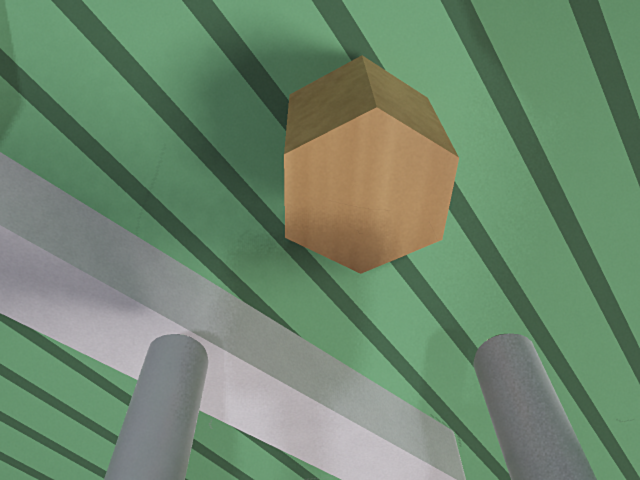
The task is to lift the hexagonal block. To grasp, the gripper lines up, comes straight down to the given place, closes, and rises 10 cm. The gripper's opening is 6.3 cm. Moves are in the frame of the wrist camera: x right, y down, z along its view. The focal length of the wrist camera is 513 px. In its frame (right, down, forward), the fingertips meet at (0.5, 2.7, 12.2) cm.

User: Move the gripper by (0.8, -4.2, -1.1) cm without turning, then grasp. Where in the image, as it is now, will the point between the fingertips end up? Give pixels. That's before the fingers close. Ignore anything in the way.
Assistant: (380, 169)

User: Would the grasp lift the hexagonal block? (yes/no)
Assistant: yes

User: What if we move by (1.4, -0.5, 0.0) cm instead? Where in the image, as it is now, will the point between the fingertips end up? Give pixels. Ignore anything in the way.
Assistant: (399, 333)

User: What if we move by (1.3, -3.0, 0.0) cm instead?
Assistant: (396, 225)

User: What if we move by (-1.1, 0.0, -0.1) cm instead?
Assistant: (296, 353)
